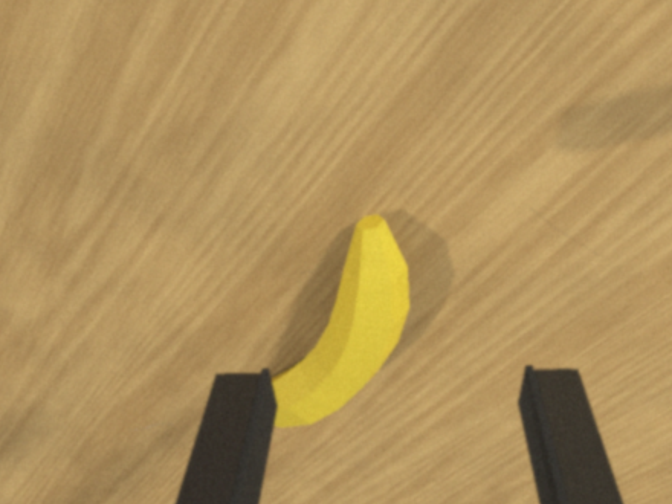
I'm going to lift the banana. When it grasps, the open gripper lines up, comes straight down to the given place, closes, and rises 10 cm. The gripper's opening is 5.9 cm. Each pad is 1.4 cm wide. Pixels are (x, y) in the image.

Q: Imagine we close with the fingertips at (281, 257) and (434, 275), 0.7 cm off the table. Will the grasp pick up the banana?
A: Yes.
